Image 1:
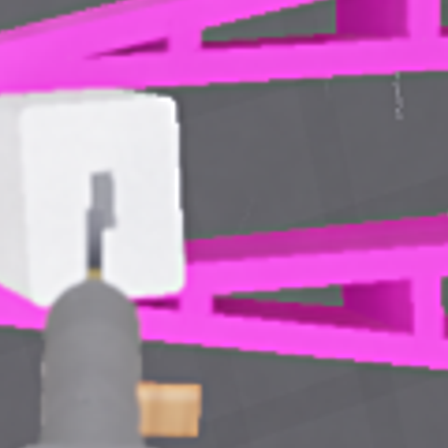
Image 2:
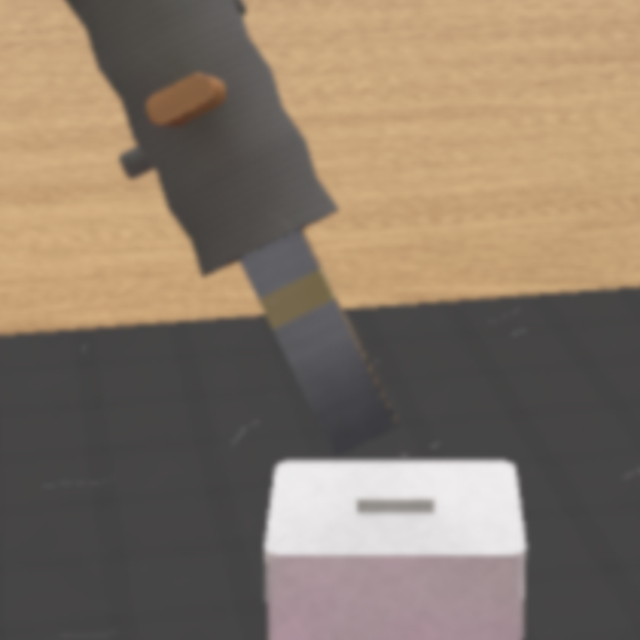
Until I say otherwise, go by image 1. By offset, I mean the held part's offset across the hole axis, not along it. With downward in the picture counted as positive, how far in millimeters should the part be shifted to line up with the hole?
-2.5 mm

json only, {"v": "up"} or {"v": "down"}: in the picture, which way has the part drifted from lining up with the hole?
{"v": "down"}

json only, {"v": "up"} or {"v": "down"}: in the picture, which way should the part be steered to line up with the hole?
{"v": "up"}

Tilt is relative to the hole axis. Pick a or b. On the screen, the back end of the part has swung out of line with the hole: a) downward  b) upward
a

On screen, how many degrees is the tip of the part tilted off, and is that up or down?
31.0°, up

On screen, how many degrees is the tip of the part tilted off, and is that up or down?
31.0°, up

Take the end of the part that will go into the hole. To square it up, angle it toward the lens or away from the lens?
Toward the lens

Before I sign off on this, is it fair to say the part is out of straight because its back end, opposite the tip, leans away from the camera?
No

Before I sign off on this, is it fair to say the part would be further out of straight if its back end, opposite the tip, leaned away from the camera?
No

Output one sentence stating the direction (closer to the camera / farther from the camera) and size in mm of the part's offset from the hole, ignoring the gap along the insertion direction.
The part is 1.1 mm closer to the camera.

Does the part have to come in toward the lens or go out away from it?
out

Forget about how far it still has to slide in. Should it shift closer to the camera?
No
